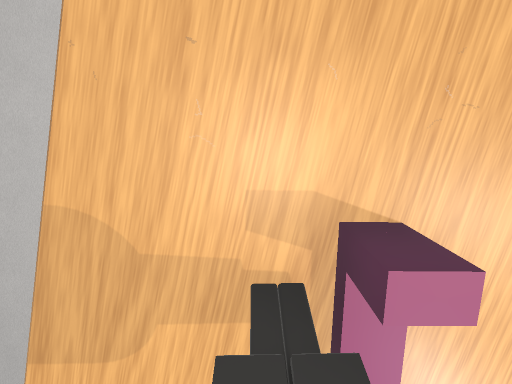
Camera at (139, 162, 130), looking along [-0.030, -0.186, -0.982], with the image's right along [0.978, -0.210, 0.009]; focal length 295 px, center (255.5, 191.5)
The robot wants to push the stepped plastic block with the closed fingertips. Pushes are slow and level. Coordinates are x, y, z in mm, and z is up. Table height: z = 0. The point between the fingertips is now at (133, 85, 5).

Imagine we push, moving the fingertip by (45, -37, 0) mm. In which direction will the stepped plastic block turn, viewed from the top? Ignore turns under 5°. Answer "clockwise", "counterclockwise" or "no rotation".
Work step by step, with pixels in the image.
The push goes from (277, 302) to (383, 352).
In the image, it goes mostly right.
The center of mass is at (380, 295). Projected to the push's height, it's at (369, 281).
The push's line passes below the center of mass.
Pushing right, below the center of mass, turns it counterclockwise.
Answer: counterclockwise

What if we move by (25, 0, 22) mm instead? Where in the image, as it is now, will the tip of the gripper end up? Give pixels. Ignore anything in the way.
(344, 321)

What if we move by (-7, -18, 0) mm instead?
(270, 339)
